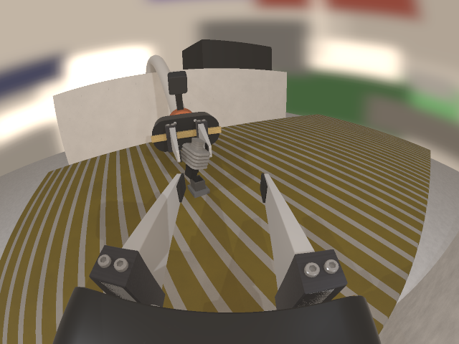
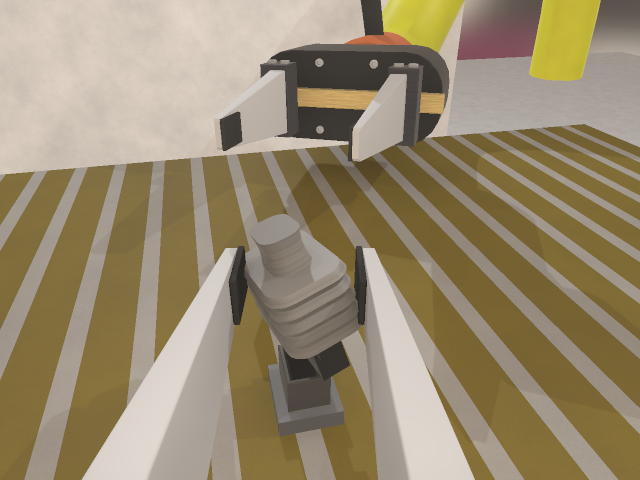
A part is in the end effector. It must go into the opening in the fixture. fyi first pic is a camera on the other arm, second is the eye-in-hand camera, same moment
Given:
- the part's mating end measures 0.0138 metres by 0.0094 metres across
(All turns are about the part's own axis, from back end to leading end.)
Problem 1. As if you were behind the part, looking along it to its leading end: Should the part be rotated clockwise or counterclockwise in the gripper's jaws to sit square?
clockwise
